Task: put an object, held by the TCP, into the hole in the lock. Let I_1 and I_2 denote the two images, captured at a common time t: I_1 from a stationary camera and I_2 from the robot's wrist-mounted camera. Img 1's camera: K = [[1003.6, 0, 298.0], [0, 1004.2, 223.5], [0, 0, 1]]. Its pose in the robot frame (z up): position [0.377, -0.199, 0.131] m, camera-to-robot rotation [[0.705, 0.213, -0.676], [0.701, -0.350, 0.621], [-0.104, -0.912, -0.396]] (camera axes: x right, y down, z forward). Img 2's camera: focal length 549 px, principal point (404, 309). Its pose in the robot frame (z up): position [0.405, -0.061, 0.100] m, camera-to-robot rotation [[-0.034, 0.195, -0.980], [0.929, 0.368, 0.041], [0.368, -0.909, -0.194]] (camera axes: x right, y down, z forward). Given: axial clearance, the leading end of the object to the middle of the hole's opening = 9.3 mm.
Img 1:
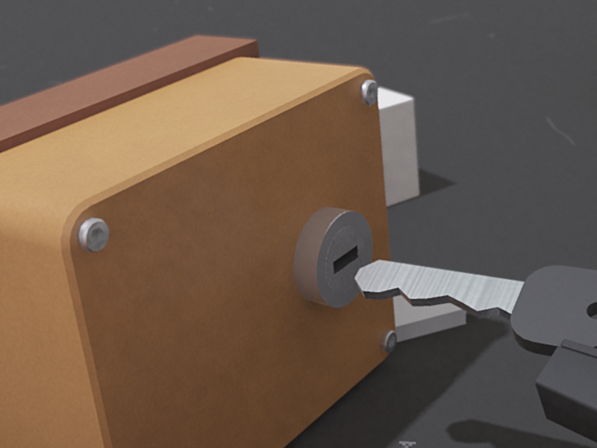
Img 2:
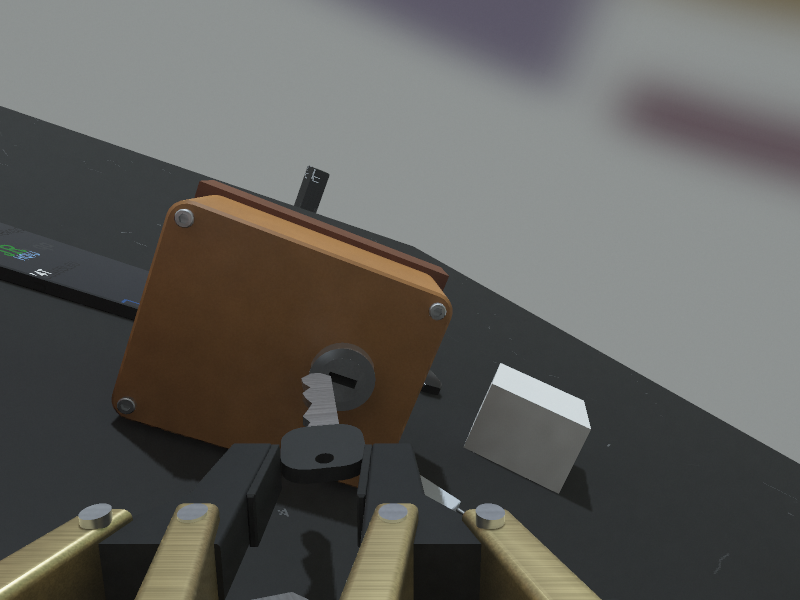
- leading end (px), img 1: (358, 277)
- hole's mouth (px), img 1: (345, 259)
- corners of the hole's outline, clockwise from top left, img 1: (332, 262), (357, 245), (358, 257), (334, 274)
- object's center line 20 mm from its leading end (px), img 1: (452, 292)
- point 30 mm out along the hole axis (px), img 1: (473, 288)
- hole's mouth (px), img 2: (342, 380)
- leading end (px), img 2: (315, 376)
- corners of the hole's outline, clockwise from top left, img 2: (329, 371), (357, 380), (354, 388), (326, 379)
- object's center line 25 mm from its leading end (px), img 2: (319, 416)
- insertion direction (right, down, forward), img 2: [-0.09, -0.24, 0.97]
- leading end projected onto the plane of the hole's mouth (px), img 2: (317, 365)
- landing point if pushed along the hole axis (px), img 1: (320, 268)
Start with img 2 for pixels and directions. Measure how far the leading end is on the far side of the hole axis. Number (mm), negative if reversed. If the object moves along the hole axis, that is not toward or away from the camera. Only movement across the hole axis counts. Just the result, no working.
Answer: -4
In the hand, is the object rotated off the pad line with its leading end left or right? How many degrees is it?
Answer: left, 11.2 degrees
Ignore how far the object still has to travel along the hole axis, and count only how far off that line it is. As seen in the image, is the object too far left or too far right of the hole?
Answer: Too far left
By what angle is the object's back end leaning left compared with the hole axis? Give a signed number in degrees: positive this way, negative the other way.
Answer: -6.0
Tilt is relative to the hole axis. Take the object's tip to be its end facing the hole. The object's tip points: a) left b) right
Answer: a
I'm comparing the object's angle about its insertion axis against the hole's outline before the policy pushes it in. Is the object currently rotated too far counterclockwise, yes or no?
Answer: Yes.
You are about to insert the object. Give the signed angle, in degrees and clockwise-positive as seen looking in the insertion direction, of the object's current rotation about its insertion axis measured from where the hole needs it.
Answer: -21.6°
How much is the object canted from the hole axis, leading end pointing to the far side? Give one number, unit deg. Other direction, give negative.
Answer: -1.3
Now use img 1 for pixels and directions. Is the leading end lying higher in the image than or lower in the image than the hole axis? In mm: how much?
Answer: lower, 3 mm
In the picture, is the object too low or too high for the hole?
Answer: It's too low in the picture.
